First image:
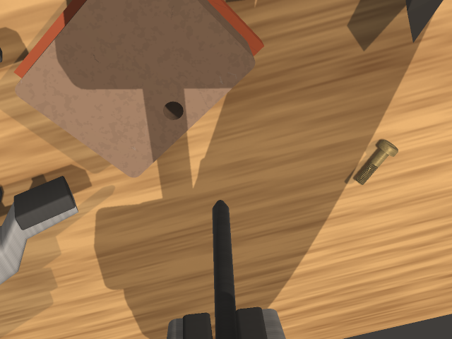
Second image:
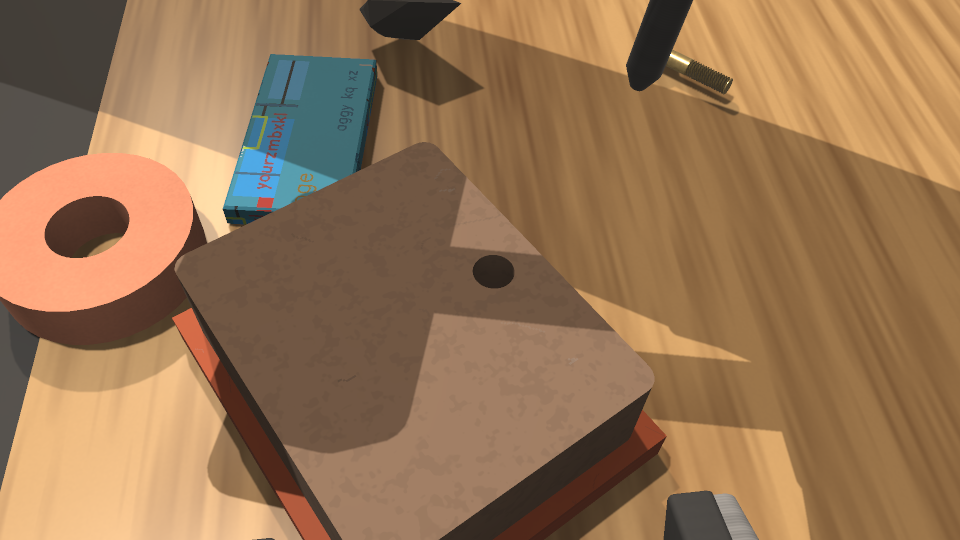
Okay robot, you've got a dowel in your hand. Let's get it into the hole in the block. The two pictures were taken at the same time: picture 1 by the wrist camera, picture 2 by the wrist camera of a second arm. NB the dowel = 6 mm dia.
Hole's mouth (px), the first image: (173,110)
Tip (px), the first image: (220,202)
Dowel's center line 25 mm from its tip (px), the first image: (222,256)
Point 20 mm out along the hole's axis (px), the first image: (172,134)
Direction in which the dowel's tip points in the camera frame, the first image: [-0.04, -0.62, 0.79]
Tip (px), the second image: (637,85)
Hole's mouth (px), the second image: (493,271)
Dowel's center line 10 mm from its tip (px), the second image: (656,37)
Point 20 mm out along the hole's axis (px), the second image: (499,201)
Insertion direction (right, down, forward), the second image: [-0.03, 0.60, 0.80]
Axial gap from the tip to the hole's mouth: 35 mm
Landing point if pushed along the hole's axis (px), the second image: (604,221)
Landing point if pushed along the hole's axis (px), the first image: (214,153)
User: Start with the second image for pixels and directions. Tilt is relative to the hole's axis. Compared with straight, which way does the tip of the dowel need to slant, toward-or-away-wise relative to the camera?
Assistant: Toward the camera
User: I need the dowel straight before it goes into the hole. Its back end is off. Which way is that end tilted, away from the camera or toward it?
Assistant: Toward the camera.
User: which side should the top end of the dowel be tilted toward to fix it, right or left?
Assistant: left
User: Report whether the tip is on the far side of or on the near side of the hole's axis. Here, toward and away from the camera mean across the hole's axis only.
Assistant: Far side
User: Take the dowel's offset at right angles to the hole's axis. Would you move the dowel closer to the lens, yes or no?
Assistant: Yes
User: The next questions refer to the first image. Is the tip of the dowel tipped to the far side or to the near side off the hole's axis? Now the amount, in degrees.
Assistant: 6° to the near side
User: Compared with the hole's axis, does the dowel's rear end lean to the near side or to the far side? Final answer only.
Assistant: Far side
